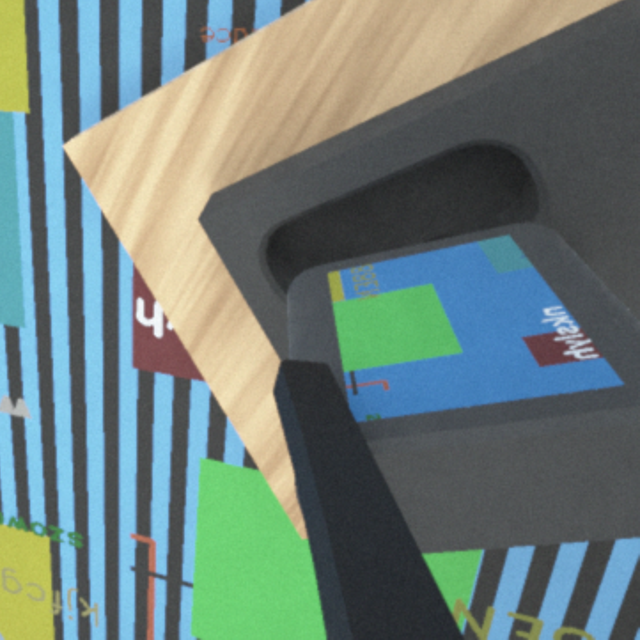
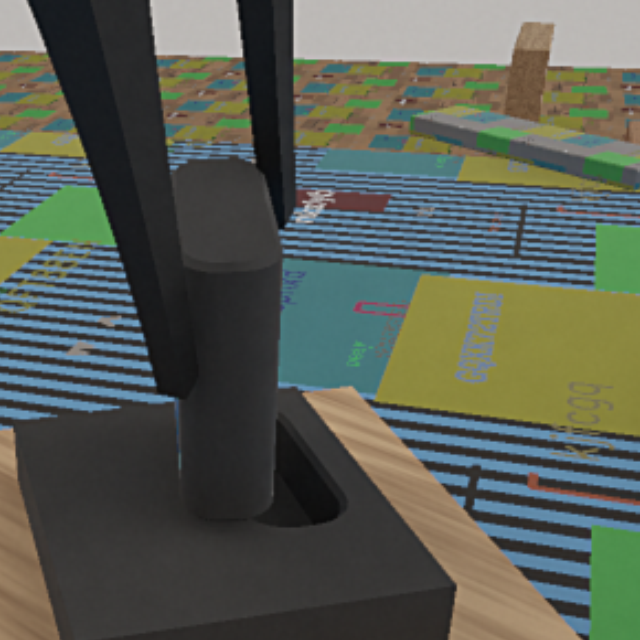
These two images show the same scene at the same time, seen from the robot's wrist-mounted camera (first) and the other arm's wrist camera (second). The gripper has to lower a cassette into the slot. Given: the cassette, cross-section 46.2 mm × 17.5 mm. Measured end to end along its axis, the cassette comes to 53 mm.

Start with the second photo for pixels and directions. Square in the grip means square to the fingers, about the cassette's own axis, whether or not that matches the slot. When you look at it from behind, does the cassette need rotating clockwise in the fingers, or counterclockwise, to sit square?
clockwise

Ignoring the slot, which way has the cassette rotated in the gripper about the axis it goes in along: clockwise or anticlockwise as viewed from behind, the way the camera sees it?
anticlockwise

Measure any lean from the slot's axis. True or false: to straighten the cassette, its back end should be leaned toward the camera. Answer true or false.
false

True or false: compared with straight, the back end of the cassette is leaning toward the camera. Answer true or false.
true

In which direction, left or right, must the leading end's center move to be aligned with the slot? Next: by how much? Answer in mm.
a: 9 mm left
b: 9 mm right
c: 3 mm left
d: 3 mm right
b

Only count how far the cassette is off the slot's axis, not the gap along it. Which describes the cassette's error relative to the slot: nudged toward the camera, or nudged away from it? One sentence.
It's nudged toward the camera.

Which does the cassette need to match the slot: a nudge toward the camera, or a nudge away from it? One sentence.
It needs a nudge away from the camera.

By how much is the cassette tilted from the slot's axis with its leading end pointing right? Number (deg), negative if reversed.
1

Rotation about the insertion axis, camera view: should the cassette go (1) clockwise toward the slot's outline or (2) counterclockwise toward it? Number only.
2

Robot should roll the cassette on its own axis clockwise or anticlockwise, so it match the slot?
anticlockwise

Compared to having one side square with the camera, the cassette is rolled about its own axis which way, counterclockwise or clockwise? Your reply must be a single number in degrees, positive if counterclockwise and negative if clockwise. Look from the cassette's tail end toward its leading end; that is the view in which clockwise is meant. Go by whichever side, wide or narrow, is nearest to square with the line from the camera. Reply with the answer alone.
4
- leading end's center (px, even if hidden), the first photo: (420, 286)
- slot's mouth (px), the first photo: (391, 233)
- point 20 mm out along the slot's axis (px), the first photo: (395, 282)
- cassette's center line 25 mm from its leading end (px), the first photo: (451, 362)
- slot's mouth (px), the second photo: (265, 460)
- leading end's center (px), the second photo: (220, 451)
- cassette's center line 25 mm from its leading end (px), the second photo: (221, 344)
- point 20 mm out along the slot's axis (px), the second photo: (269, 372)
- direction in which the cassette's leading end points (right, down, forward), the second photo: [0.07, 0.80, 0.59]
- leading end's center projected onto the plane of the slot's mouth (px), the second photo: (220, 468)
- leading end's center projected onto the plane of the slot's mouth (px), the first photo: (419, 277)
